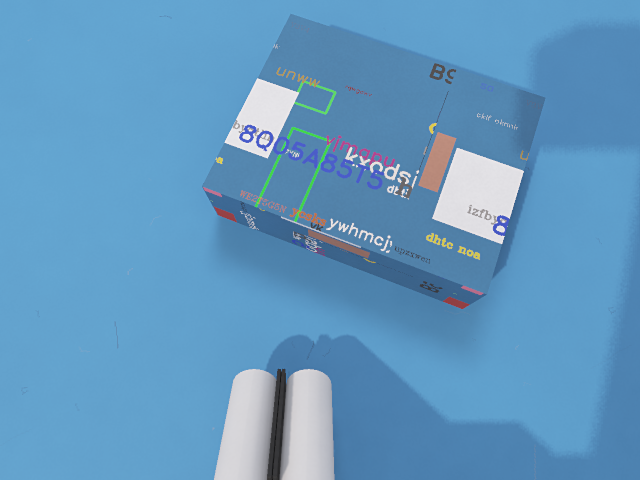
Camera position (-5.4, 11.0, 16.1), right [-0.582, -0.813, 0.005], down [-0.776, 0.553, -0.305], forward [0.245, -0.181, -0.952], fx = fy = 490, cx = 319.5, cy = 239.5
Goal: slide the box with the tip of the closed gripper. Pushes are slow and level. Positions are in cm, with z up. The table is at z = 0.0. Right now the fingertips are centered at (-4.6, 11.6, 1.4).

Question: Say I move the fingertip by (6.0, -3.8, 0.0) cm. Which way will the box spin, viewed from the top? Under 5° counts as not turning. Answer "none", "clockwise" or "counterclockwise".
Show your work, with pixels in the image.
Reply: The push goes from (282, 386) to (276, 163).
In the image, it goes mostly up.
The center of mass is at (375, 158).
The push's line passes left of the center of mass.
Pushing up, left of the center of mass, turns it clockwise.
Answer: clockwise
